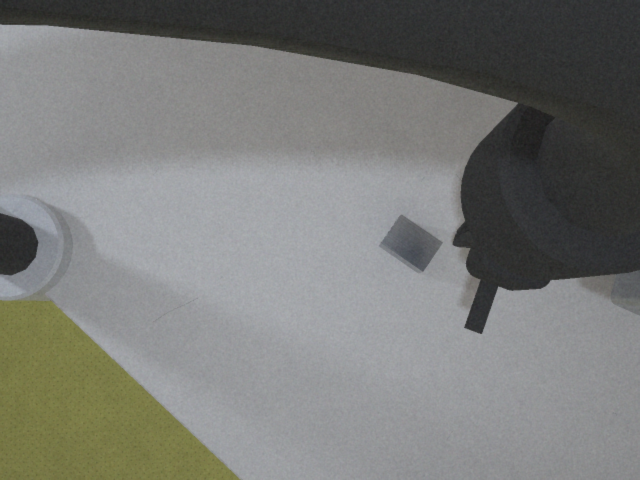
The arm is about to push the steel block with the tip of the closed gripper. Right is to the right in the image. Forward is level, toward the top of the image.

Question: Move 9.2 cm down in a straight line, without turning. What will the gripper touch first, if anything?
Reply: The steel block
